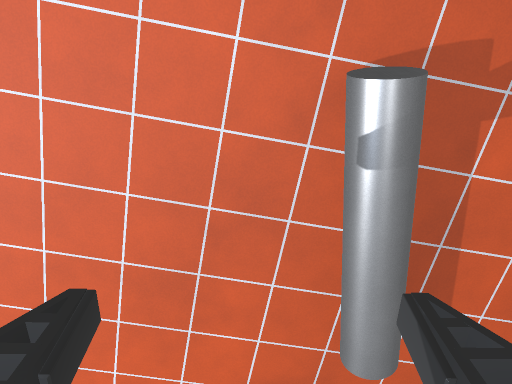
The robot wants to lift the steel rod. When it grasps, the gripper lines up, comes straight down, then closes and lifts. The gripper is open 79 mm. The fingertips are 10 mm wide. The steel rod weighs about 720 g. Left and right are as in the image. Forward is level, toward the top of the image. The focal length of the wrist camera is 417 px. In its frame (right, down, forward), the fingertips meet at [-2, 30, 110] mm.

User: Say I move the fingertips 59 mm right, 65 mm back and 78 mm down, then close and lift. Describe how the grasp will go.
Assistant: It swings in the fingers, since they grip too far from its center of mass.

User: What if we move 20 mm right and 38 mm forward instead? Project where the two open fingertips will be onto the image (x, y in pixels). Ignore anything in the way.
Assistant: [163, 168] and [511, 174]

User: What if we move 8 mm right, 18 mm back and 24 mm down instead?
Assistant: [157, 299] and [393, 301]

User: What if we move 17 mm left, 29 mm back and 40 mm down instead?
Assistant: [102, 297] and [310, 299]

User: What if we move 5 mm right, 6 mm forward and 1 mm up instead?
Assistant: [112, 288] and [419, 292]

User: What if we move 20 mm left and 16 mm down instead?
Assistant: [49, 268] and [314, 272]
